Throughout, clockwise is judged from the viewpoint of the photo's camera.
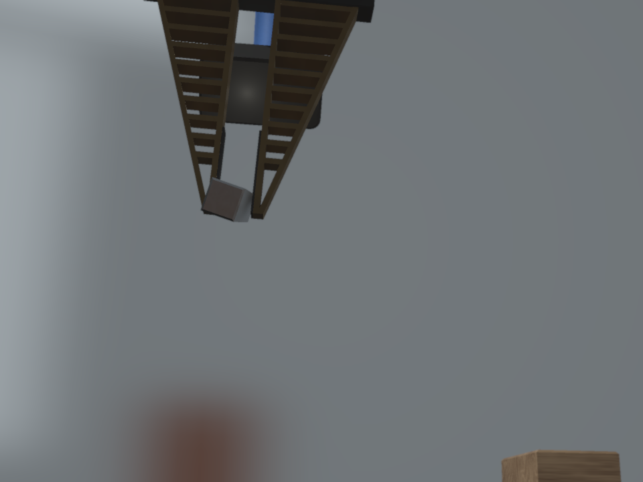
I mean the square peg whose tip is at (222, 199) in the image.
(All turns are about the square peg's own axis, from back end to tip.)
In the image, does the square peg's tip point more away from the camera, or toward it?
Toward
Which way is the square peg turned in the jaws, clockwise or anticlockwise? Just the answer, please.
Clockwise
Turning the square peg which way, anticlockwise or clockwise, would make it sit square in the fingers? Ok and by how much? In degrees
14° anticlockwise
